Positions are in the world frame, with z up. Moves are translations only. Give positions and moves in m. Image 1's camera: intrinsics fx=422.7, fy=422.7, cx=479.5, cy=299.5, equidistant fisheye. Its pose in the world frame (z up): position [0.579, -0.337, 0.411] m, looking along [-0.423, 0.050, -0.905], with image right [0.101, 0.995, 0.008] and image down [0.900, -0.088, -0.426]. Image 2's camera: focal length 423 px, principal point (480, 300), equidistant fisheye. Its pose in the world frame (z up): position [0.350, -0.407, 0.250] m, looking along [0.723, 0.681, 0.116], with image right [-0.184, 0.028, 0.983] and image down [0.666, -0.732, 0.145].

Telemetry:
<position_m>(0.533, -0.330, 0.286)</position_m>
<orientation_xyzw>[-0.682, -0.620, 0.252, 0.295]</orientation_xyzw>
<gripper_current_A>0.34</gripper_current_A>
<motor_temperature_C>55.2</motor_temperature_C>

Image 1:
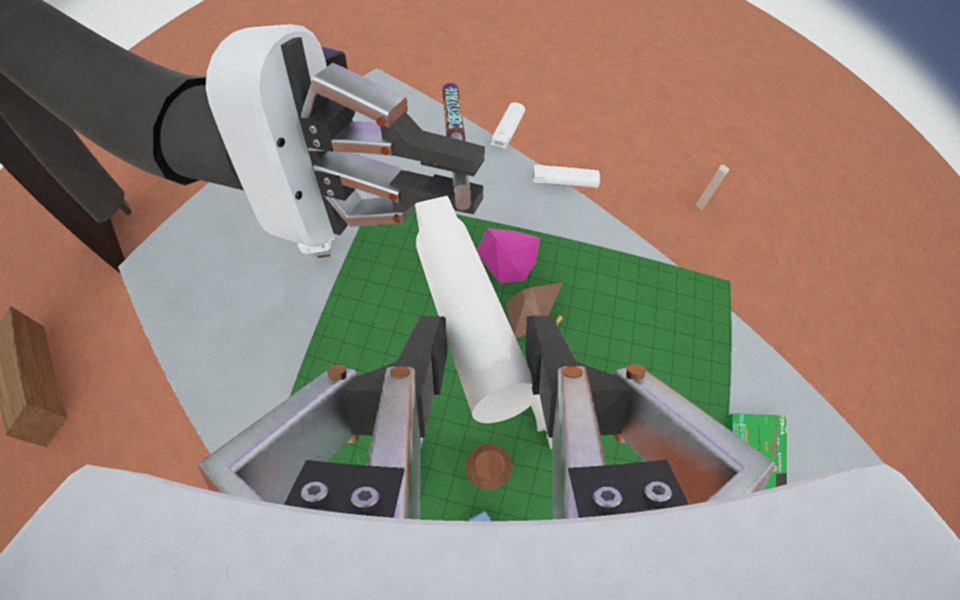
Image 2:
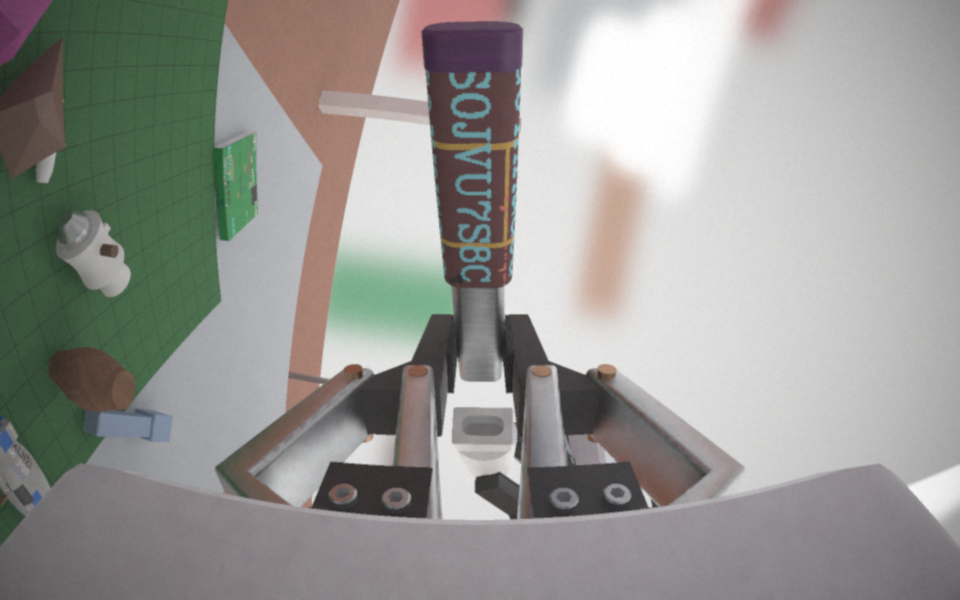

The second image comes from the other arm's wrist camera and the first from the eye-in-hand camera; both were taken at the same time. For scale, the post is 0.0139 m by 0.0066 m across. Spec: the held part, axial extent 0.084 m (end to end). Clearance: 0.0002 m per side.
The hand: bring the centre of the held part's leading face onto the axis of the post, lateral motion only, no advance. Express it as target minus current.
(0.000, 0.013, -0.001)
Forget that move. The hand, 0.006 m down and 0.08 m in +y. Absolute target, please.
(0.533, -0.250, 0.280)
